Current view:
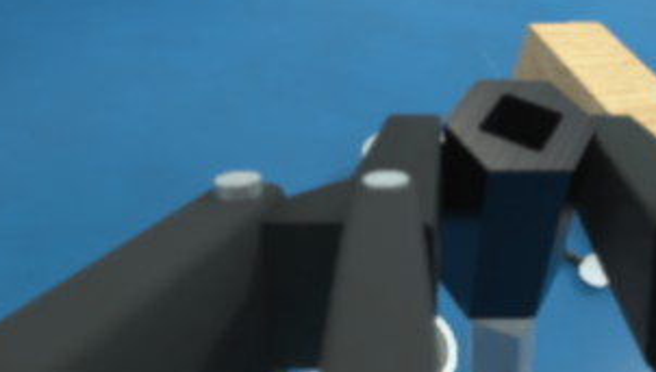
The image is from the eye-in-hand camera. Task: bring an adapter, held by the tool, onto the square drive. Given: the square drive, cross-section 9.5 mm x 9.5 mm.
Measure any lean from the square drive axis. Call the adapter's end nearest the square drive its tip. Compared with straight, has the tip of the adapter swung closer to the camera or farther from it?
farther
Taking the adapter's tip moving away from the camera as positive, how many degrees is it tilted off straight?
11°
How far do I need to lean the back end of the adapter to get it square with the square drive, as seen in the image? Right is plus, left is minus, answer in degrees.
-5°
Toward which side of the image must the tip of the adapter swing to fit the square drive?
Right
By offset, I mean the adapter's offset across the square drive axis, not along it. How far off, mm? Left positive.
1.9 mm
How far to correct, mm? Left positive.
-1.9 mm
